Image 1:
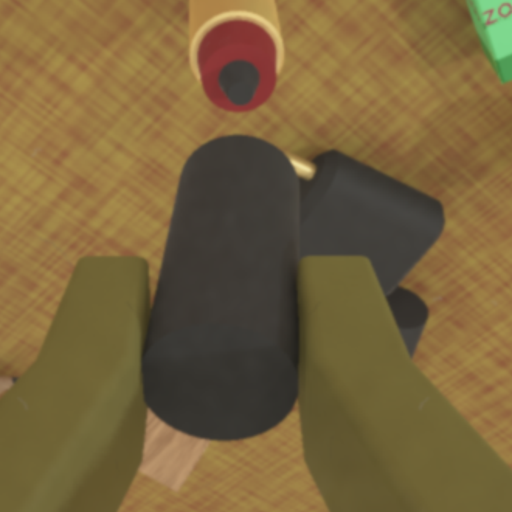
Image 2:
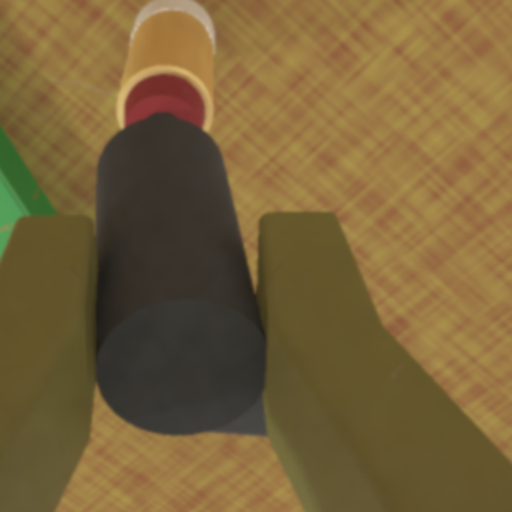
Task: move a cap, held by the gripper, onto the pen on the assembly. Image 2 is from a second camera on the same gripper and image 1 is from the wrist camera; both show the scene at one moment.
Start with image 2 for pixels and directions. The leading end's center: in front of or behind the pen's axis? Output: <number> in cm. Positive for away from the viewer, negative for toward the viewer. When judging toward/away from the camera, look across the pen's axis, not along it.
-0.51
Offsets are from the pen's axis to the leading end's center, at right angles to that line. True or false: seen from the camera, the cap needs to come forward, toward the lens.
False
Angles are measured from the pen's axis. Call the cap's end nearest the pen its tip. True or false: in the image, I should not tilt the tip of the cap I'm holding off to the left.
True
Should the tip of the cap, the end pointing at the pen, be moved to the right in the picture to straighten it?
Yes
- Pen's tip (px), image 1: x=240, y=94
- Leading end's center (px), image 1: x=239, y=187
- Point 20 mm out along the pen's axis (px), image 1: x=246, y=154
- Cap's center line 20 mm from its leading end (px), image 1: x=231, y=260
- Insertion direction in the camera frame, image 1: [-0.03, -0.63, 0.78]
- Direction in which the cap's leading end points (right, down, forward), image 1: [0.07, -0.59, 0.80]
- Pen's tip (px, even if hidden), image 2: x=160, y=144
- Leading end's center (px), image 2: x=160, y=174
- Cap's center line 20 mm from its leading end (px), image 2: x=169, y=246
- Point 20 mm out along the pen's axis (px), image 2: x=154, y=198
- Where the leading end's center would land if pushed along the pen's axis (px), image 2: x=167, y=117
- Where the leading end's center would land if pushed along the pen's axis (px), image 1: x=233, y=119
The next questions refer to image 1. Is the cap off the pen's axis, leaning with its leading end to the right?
Yes
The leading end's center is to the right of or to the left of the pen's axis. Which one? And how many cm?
0.16 cm left
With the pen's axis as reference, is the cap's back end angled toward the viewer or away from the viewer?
Toward
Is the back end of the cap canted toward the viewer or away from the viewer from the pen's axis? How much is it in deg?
3° toward
